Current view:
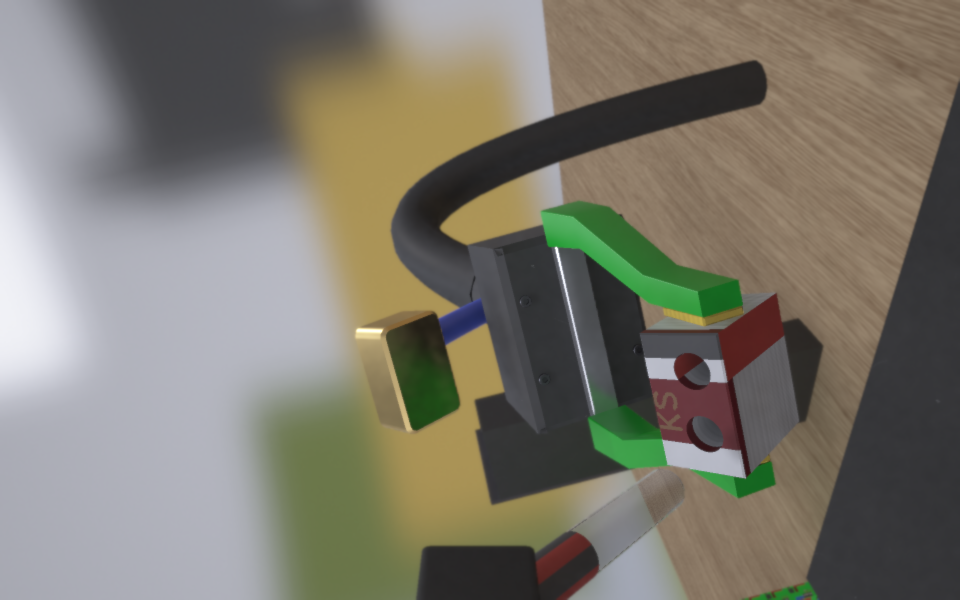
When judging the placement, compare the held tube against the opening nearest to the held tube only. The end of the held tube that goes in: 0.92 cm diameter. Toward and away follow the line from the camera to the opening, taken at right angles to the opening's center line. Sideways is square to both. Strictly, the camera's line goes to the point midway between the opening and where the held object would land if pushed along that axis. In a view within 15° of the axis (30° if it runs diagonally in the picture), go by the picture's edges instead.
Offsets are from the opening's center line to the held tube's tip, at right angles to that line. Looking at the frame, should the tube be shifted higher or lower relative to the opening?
Higher

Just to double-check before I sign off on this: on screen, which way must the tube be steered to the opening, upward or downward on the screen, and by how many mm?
Upward, 3 mm

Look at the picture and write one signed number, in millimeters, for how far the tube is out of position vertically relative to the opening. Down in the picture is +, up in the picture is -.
+3 mm

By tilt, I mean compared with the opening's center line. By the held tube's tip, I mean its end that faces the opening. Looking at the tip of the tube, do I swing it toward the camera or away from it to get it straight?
Toward

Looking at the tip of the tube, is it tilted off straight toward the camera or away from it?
Away

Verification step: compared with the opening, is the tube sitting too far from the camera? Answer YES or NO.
NO

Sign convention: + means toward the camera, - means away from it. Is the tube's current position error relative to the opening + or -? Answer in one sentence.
The error is +.

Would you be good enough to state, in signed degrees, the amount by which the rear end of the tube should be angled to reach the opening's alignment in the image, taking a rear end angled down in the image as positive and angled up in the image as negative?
+3°

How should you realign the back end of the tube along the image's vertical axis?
Tilt it down
